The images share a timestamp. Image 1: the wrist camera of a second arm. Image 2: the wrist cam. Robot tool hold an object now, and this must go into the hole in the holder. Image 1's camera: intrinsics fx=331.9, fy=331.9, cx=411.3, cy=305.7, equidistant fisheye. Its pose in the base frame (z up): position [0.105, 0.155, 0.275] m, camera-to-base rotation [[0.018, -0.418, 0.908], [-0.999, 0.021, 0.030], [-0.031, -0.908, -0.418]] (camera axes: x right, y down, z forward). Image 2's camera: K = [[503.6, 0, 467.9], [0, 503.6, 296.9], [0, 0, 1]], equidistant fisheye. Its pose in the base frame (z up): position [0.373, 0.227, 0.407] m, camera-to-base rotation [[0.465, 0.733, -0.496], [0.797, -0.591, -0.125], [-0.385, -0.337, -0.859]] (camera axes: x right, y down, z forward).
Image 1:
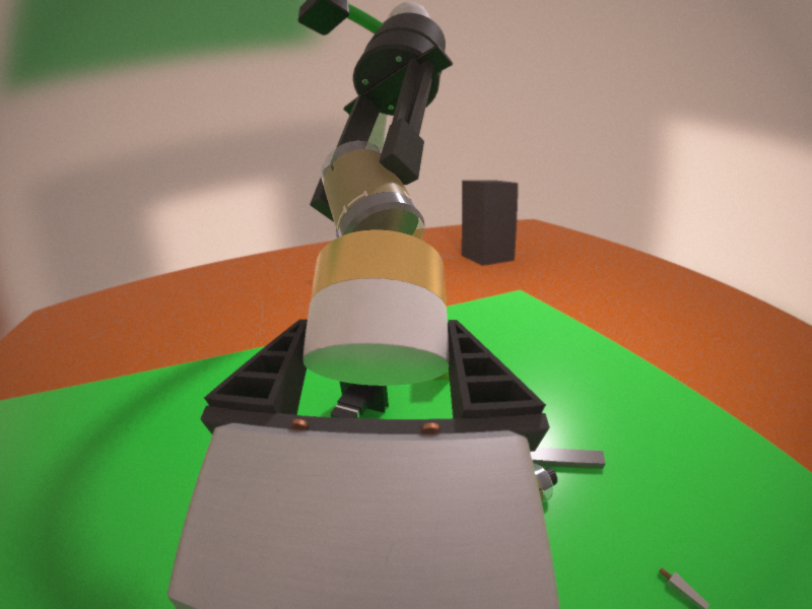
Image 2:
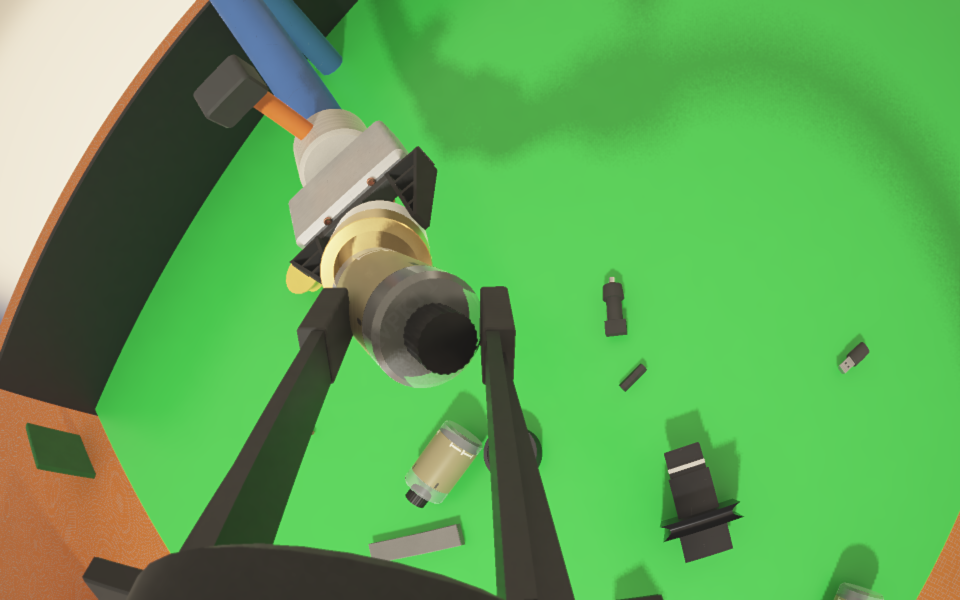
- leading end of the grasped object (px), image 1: [385, 240]
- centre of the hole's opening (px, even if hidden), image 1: [380, 270]
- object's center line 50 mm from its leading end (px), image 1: [359, 180]
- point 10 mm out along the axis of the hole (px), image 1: [381, 250]
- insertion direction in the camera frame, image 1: [0.01, 0.89, -0.45]
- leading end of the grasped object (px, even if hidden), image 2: [375, 292]
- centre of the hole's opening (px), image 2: [376, 273]
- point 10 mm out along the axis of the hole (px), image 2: [375, 280]
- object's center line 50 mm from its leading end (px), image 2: [417, 322]
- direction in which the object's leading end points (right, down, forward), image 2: [-0.45, -0.21, 0.87]
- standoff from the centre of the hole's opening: 17.2 mm
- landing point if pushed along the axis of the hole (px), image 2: [376, 278]
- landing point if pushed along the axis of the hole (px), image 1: [384, 272]

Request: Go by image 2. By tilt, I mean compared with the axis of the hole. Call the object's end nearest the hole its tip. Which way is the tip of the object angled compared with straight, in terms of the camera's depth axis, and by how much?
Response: Away from the camera, 11°

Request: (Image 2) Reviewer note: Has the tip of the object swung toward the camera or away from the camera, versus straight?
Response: The tip has swung 11° away from the camera.

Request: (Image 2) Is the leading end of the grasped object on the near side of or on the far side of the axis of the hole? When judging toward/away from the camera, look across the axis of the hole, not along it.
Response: far side

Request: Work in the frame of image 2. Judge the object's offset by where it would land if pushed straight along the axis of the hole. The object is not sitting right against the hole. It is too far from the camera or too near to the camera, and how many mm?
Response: Too far from the camera, by 2.5 mm.

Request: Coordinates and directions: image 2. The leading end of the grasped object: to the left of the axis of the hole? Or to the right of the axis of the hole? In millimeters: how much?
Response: right, 0.5 mm

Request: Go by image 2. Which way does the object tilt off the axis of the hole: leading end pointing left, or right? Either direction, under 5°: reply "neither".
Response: left

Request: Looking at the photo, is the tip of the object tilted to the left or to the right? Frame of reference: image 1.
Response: To the right.

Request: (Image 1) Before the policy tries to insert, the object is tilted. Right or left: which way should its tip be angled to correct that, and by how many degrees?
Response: Left, 19 degrees

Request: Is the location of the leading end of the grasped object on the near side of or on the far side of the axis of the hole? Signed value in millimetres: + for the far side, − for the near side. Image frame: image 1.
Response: 1.9

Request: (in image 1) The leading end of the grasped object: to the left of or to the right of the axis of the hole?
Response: right

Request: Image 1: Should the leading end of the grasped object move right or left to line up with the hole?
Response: left
